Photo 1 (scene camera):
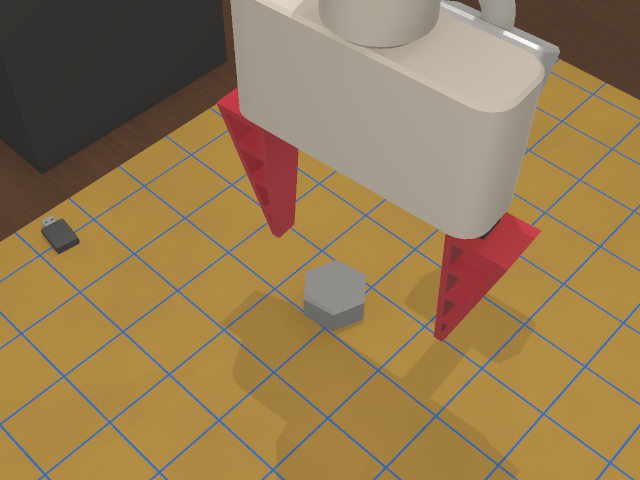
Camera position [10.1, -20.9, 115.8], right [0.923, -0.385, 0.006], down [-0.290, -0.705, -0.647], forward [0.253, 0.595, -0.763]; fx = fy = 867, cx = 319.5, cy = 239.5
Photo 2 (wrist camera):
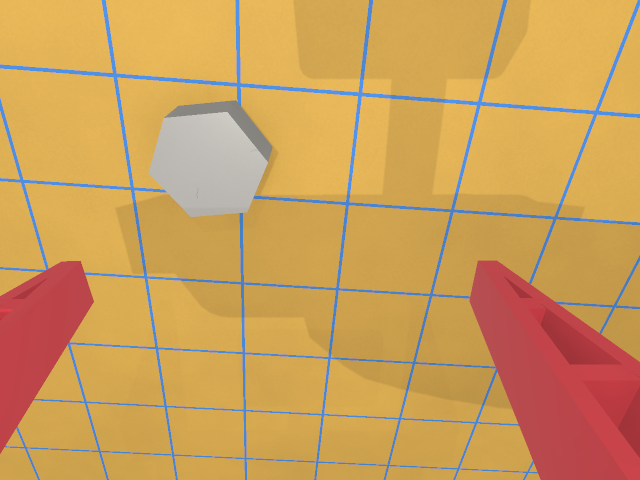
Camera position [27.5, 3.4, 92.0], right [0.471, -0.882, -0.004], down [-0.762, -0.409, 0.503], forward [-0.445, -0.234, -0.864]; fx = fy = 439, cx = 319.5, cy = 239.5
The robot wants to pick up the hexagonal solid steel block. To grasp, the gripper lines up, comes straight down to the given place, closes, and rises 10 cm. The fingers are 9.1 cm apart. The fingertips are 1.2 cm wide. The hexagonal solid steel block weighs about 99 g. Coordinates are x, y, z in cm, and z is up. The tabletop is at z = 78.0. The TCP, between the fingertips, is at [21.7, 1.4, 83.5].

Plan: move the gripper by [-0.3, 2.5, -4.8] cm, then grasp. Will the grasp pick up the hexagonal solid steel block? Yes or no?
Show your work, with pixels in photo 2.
Open fingertips: [77, 170] and [360, 169]
Their height above the table: 0.7 cm
Way in: clear.
The fingers overlap it by 0.7 cm from their tips.
Width at the pads: 3.5 cm
Once gripped, the pads press on it head-on.
Weight: about 99 g
Center of mass: [213, 159], 0.3 cm horizontally from the middle of where it's gripped
The pads can hold that.
Answer: Yes
